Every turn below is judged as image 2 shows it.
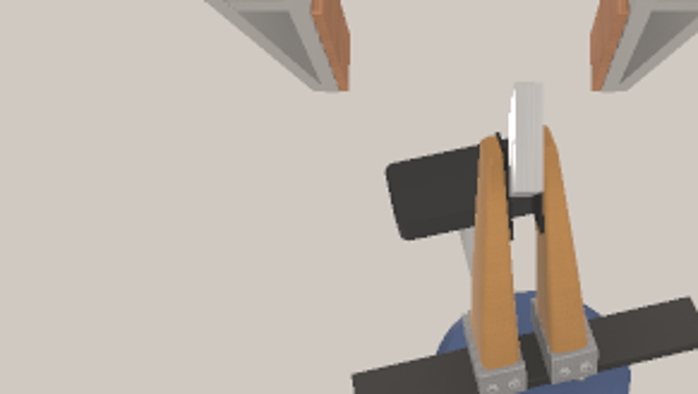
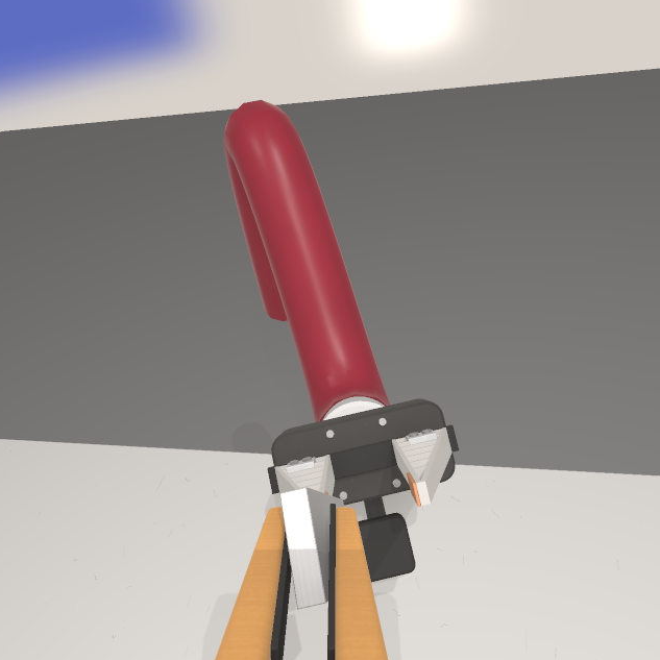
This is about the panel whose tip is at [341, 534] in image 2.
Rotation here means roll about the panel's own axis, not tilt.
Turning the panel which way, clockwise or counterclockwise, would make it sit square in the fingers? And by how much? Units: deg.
Clockwise, 12°

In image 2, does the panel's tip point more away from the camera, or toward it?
Away

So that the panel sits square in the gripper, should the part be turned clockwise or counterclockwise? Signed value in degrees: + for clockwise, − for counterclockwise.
12
